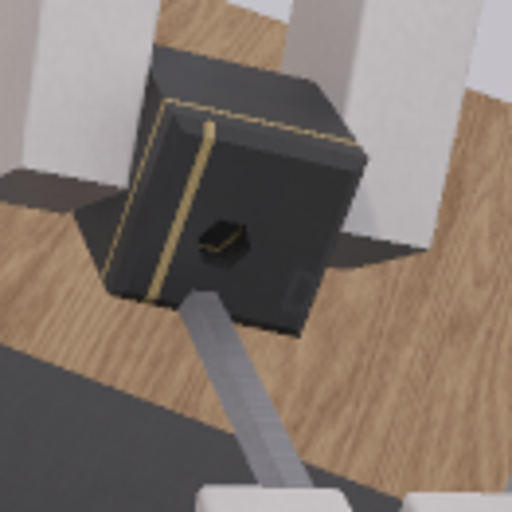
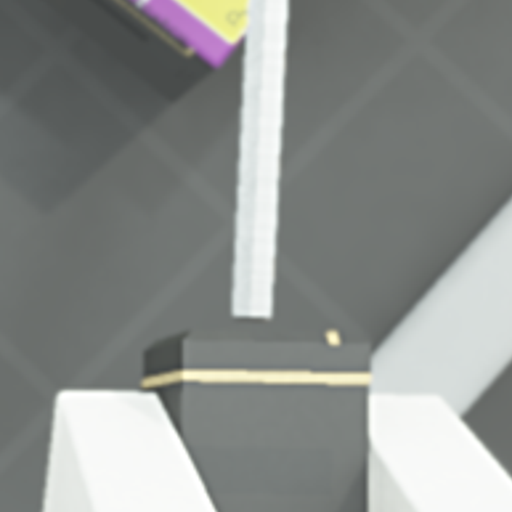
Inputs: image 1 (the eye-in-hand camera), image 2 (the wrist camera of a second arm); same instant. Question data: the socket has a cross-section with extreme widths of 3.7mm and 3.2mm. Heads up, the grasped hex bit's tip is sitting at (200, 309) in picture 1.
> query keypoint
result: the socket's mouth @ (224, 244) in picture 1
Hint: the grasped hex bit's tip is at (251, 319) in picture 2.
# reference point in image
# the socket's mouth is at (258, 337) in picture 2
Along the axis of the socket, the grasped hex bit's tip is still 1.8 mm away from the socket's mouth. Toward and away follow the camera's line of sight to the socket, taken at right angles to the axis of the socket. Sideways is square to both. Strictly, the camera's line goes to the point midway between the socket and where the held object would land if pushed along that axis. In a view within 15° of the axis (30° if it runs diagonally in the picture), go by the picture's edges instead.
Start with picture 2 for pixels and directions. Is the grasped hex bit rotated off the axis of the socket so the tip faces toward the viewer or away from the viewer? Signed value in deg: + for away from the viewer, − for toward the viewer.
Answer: 1
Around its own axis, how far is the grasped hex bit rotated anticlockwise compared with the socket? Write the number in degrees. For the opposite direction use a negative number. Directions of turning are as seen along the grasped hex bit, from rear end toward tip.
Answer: 12
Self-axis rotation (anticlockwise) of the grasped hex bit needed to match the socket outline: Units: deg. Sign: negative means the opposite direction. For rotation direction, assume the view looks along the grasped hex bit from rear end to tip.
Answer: -12
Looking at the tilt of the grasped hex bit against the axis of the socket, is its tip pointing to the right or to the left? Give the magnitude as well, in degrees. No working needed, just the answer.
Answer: 2 degrees left
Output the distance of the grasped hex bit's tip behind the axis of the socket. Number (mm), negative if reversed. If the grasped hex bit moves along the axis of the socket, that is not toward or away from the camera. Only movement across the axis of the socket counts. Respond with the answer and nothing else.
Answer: 4.1
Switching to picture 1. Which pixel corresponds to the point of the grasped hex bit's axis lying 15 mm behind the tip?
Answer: (244, 399)
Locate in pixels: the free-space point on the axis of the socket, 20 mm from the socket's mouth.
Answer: (292, 369)
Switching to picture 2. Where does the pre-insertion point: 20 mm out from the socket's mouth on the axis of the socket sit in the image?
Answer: (263, 76)
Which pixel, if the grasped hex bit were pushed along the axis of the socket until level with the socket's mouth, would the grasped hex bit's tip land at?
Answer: (251, 341)
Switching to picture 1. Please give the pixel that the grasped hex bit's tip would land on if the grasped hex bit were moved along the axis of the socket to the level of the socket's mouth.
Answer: (195, 298)
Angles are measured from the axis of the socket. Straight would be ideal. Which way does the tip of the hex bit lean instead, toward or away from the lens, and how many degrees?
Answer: Away from the lens, 2°
